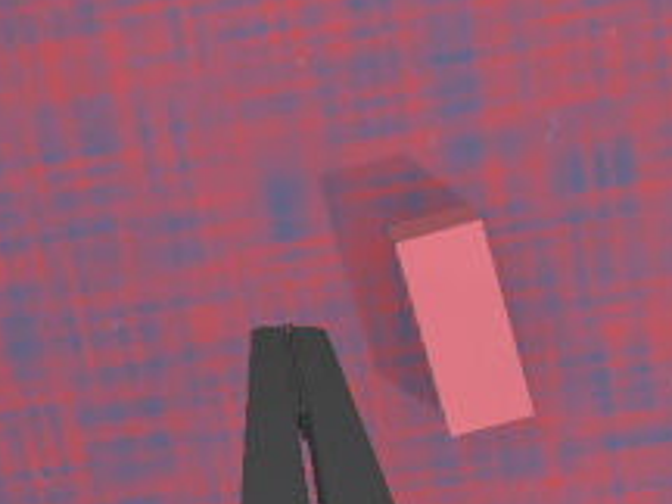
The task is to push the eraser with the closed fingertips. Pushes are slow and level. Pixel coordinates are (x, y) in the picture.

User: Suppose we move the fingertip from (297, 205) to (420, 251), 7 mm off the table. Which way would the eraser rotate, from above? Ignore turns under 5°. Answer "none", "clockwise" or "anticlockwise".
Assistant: clockwise
